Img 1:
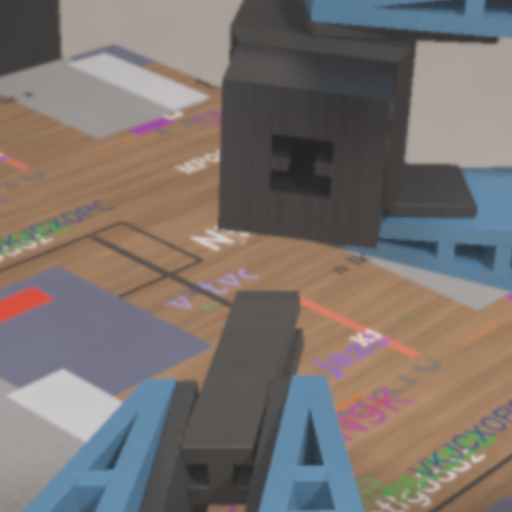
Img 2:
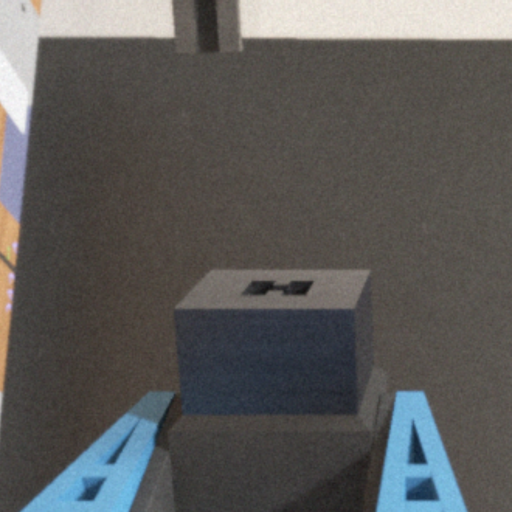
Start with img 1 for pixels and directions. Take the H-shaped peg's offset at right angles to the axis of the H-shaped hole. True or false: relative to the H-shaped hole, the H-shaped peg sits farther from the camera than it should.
True
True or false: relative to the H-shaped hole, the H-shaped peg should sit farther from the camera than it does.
False
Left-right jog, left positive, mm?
1.9 mm
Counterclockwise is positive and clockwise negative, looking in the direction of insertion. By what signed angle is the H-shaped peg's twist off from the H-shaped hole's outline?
+8°
